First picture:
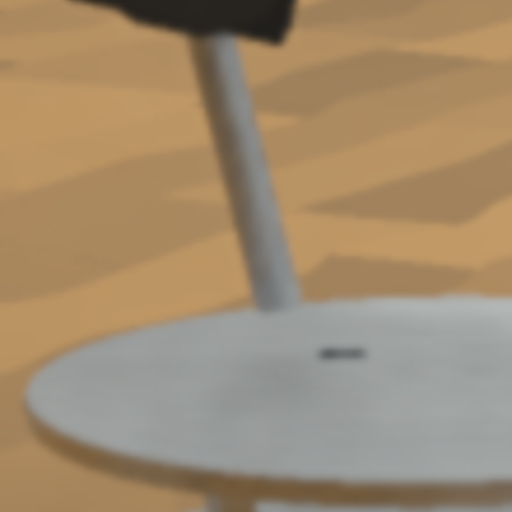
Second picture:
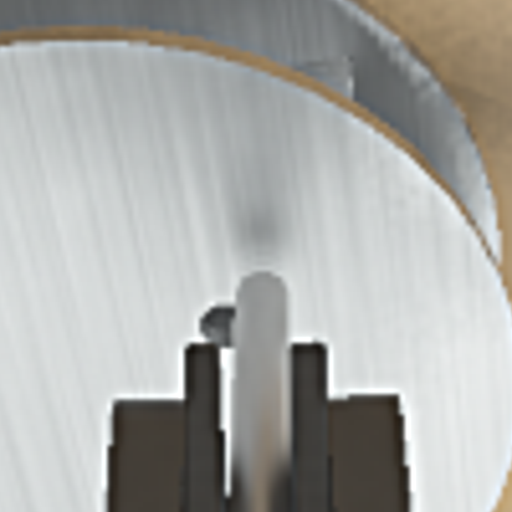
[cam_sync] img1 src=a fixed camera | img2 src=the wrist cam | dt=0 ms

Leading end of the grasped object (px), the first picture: (279, 307)
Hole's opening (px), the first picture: (342, 353)
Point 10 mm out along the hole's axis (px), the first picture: (339, 248)
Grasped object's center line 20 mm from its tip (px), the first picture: (226, 99)
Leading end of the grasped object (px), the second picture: (262, 294)
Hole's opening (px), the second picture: (226, 325)
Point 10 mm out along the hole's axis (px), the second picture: (227, 400)
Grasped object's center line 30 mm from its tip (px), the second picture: (259, 476)
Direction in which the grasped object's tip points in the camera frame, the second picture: [0.03, -0.52, 0.86]
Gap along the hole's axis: 3.8 mm
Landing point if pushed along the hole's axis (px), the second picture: (261, 267)
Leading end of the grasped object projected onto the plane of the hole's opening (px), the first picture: (281, 346)

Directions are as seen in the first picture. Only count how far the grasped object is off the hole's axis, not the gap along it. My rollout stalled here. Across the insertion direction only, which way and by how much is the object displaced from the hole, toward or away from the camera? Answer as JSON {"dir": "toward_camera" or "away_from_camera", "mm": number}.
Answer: {"dir": "away_from_camera", "mm": 3.4}

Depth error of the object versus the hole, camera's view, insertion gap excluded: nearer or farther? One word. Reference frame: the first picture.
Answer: farther

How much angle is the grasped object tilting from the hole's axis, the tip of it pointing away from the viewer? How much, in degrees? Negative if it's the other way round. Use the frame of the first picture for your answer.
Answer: 0

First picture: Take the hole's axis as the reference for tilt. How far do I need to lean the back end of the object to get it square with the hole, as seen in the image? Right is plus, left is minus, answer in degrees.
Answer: 12°

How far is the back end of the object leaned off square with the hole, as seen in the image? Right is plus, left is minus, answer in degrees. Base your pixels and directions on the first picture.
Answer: -12°

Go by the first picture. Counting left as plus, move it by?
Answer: -5.5 mm

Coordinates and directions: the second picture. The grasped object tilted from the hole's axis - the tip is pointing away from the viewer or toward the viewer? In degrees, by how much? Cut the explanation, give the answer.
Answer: Away, 12°

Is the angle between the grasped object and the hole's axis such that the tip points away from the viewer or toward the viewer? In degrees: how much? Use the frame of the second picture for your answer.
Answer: Away, 12°

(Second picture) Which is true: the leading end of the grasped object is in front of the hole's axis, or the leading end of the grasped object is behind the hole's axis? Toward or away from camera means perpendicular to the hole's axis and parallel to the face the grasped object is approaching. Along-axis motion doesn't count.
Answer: In front
